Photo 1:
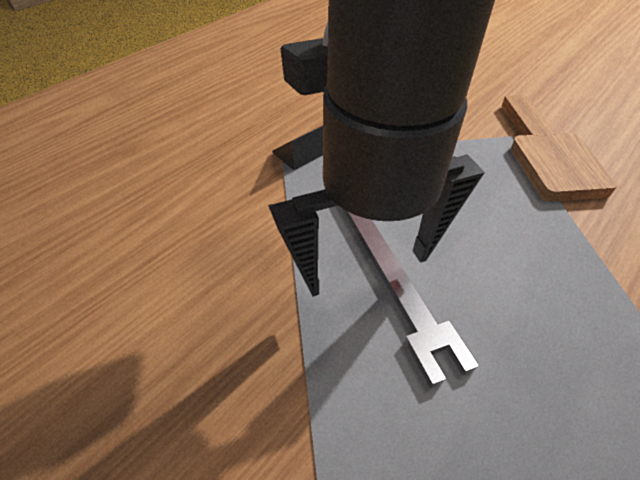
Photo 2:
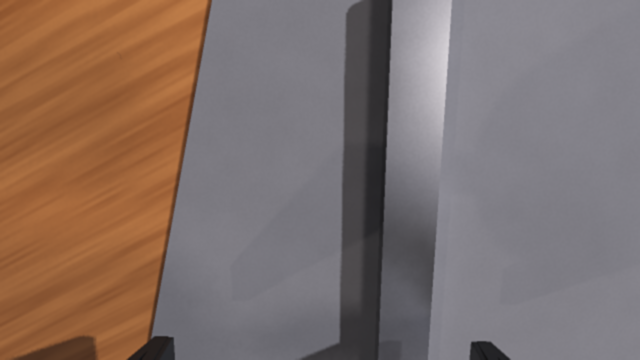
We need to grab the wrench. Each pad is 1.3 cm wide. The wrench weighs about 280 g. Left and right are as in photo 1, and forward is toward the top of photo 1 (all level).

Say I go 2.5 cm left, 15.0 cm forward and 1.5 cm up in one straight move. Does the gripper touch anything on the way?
No
